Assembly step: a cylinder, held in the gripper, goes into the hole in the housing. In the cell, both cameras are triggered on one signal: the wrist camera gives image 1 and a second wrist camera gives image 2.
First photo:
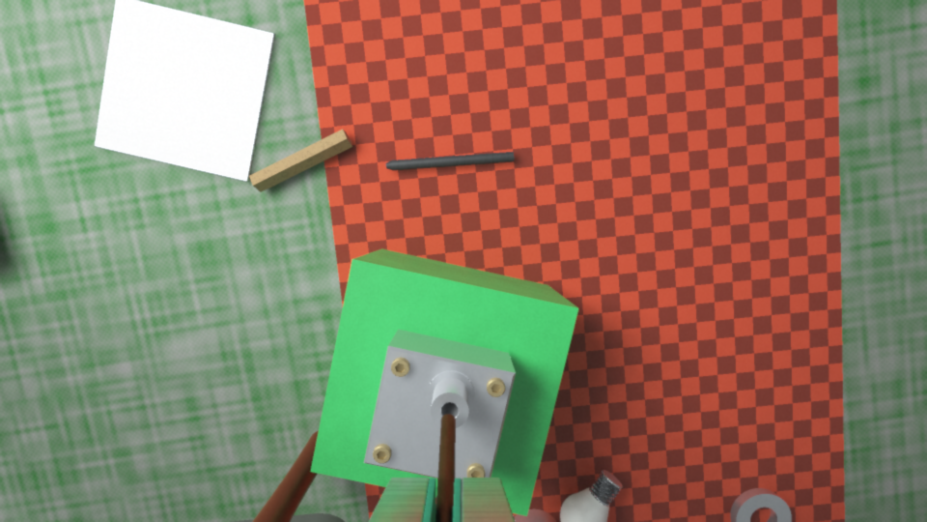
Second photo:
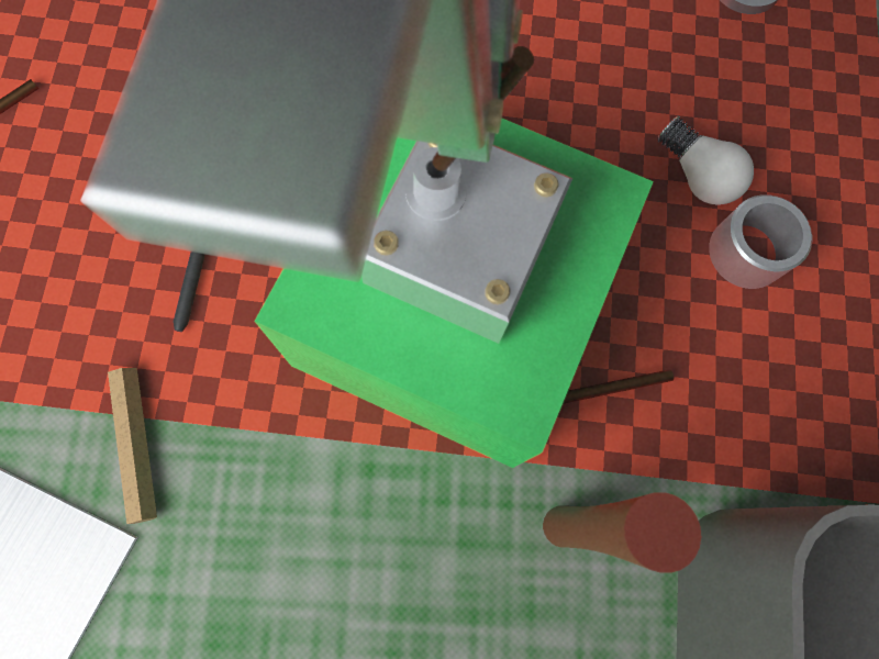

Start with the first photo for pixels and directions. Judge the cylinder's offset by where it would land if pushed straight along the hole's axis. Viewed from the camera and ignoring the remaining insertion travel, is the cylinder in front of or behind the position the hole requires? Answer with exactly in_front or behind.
behind
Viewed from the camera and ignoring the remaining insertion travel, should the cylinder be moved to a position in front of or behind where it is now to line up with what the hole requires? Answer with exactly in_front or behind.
in_front
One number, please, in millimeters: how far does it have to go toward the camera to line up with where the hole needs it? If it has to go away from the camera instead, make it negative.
+1 mm
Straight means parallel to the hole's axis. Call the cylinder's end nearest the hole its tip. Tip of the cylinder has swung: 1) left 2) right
1
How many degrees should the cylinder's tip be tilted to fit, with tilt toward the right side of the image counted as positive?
2°
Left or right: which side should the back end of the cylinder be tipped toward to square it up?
Left
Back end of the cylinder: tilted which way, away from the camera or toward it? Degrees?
Away from the camera, 17°
